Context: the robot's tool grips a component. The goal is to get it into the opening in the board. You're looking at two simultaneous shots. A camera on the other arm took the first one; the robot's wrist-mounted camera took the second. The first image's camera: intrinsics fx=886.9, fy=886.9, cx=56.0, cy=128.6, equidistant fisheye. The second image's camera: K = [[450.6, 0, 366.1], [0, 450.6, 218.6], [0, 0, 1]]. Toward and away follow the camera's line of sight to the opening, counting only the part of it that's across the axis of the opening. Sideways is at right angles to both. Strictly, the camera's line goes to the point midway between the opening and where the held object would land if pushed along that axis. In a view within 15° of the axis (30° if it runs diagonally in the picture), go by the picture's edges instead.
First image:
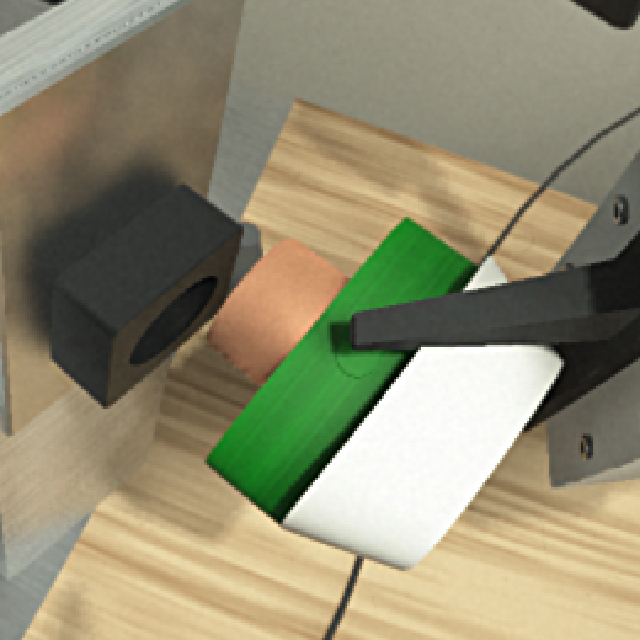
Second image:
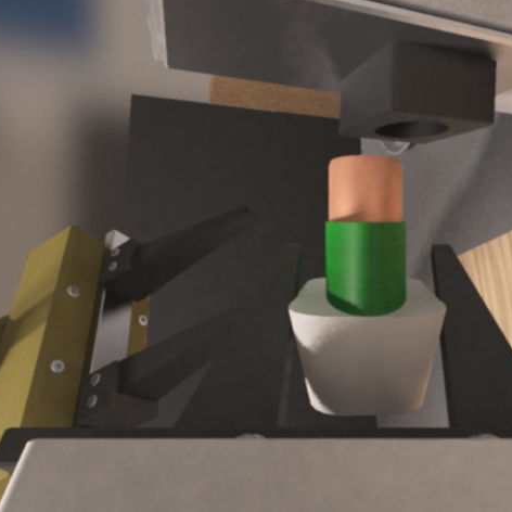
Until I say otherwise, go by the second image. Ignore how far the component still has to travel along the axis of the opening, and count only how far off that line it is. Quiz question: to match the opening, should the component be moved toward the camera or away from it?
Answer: Away from it
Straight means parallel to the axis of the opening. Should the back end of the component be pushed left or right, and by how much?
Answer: Left, 2°
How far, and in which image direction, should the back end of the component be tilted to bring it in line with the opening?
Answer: 2° to the left
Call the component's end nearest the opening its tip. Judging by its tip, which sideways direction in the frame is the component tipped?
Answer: Left
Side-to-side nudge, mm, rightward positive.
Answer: 11.3 mm
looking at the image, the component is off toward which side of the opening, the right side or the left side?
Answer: the left side
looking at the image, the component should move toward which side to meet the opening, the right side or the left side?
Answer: the right side
